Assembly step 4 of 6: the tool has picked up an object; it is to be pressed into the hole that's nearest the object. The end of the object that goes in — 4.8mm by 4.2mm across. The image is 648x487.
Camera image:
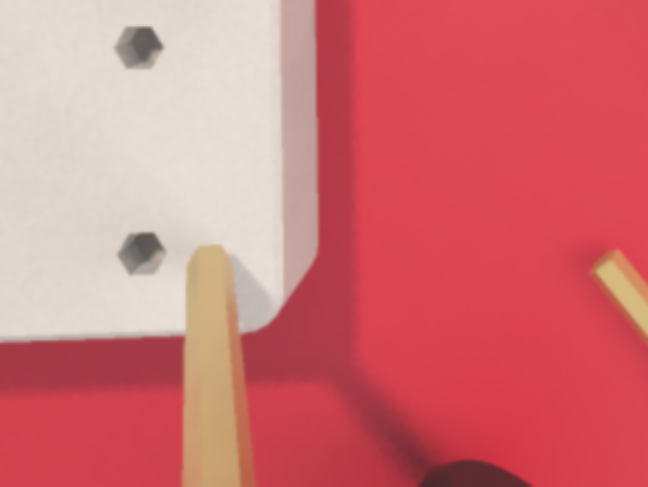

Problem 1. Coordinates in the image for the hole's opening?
(141, 254)

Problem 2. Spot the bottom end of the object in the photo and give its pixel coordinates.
(209, 263)

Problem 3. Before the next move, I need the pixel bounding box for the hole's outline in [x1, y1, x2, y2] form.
[118, 232, 165, 275]

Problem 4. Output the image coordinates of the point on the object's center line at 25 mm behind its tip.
(212, 331)

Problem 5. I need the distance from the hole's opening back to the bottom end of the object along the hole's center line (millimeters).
3 mm

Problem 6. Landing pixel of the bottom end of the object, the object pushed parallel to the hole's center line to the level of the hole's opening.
(216, 256)

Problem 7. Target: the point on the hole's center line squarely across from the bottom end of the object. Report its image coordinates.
(134, 260)

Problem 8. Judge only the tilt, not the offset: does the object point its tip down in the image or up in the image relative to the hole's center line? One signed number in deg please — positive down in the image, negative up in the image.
1

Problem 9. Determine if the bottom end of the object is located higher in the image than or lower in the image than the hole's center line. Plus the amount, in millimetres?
0 mm

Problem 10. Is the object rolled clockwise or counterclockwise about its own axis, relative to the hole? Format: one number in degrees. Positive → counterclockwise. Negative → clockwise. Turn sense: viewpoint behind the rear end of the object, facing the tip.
-2

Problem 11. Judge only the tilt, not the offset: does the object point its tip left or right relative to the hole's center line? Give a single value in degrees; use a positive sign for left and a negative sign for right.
15

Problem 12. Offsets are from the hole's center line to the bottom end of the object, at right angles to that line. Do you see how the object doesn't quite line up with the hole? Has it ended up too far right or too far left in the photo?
It's ended up too far right.
